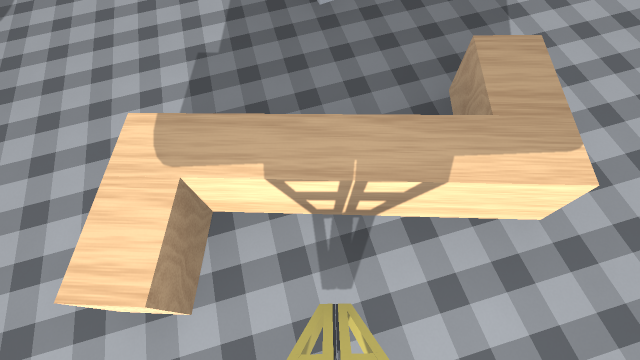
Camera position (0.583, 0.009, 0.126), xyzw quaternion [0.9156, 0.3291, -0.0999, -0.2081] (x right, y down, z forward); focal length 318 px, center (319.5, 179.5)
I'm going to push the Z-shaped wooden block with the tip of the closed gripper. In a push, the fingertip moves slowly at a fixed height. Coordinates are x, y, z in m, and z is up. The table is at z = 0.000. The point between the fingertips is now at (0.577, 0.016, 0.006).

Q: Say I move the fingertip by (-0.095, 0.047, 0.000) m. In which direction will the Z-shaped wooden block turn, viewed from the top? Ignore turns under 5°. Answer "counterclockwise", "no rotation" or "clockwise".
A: clockwise

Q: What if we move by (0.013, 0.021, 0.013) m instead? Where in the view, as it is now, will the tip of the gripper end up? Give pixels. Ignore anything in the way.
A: (407, 281)
